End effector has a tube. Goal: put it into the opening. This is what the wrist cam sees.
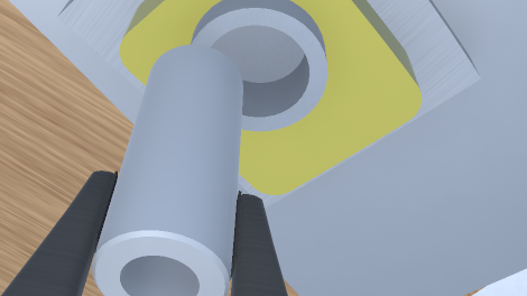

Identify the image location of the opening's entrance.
(256, 73)
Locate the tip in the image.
(195, 86)
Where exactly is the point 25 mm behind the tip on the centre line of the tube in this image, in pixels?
(187, 132)
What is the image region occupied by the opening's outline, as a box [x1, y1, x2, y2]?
[204, 25, 309, 117]
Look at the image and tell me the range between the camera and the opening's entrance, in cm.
20.1 cm
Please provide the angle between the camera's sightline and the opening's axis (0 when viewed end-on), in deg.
29.9
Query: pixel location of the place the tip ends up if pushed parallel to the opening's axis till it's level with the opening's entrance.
(199, 71)
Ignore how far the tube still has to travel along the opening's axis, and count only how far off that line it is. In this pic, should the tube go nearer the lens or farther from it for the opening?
Nearer
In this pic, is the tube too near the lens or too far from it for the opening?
Too far
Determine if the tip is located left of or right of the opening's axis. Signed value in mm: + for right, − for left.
-19
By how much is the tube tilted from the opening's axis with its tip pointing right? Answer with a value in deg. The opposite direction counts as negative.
-1.5
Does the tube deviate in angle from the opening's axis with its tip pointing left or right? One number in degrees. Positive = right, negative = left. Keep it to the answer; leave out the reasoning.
-1.5
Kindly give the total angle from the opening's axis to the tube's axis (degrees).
1.5
